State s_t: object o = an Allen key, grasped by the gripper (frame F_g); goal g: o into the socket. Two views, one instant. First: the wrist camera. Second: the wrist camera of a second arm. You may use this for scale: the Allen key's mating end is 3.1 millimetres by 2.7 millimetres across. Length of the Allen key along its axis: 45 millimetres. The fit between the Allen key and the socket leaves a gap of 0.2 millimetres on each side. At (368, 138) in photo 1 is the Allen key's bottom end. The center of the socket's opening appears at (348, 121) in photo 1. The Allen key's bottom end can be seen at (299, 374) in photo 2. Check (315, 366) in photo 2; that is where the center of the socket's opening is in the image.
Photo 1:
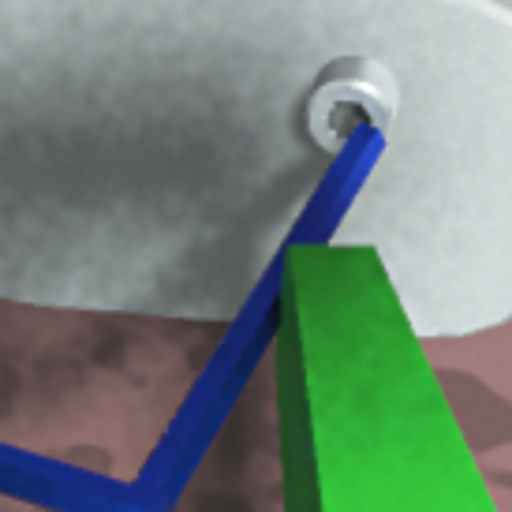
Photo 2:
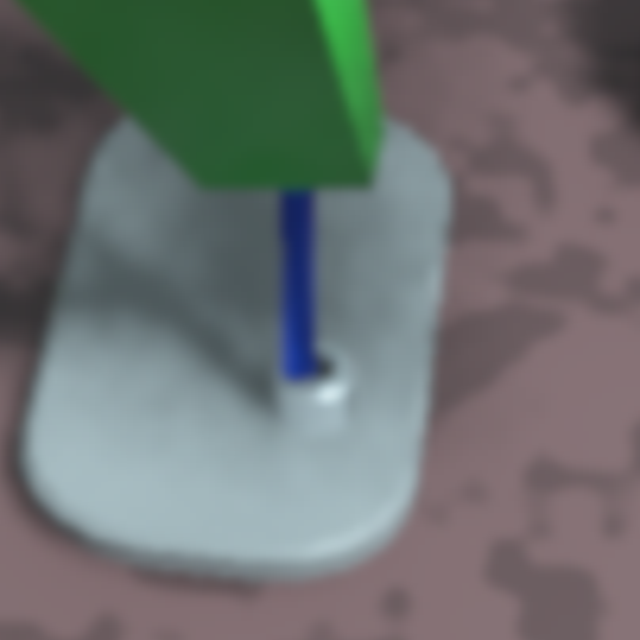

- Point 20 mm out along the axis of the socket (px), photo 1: (314, 257)
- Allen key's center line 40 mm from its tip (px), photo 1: (163, 476)
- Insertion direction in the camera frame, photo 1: [0.23, -0.46, 0.86]
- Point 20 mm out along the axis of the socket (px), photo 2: (326, 185)
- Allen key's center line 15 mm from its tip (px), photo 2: (298, 216)
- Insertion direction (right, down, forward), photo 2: [-0.01, 0.72, 0.70]
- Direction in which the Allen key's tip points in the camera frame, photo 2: [0.03, 0.85, 0.53]
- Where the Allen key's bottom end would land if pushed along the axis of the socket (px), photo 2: (299, 377)
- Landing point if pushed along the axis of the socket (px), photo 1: (369, 135)

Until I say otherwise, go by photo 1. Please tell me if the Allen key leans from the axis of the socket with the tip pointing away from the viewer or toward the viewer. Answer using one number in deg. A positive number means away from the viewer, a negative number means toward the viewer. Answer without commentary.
-6

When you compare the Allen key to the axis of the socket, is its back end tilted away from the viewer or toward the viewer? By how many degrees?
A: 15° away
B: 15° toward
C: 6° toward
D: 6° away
D

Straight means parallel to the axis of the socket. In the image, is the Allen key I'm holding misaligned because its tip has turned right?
Yes

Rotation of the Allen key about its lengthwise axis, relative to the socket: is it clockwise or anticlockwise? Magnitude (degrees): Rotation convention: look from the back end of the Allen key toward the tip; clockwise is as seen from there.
Clockwise, 4°
